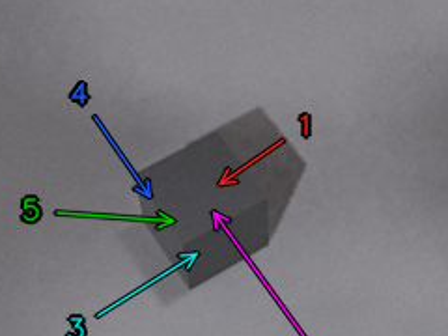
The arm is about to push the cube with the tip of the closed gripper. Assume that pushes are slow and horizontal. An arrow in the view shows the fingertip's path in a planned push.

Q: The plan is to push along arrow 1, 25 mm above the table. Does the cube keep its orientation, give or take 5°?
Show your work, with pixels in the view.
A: The push goes from (283, 140) to (220, 183).
In the view, it goes mostly left.
The center of mass is at (203, 210). Projected to the push's height, it's at (201, 194).
The push's line passes through the center of mass.
Pushing left, through the center of mass, slides it with almost no turn.
Answer: Yes
